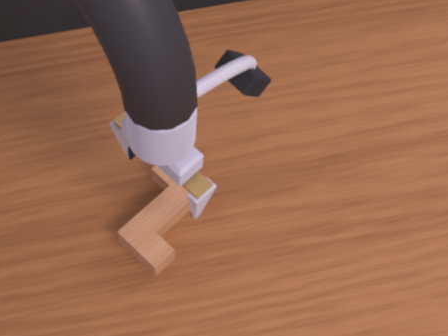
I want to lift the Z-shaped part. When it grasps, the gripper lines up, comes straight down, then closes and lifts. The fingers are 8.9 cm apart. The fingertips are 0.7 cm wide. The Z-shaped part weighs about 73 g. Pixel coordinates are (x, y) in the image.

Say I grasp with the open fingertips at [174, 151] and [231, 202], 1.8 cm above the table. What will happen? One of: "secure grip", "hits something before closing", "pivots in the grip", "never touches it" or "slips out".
never touches it
